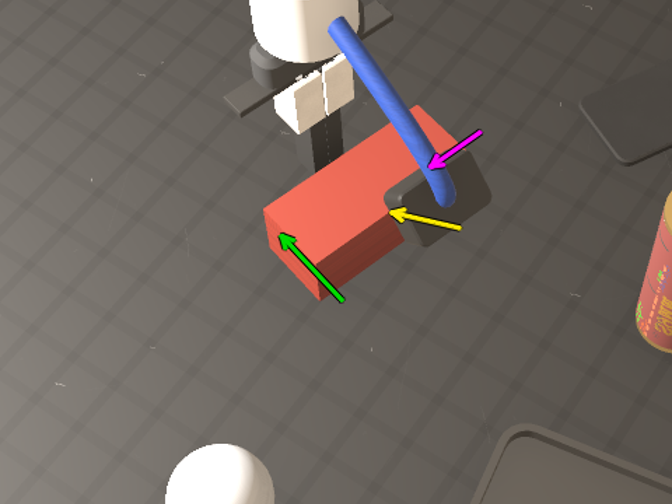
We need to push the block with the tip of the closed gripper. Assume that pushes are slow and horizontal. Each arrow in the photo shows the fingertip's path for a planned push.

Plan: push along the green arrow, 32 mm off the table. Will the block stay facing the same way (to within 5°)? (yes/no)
no
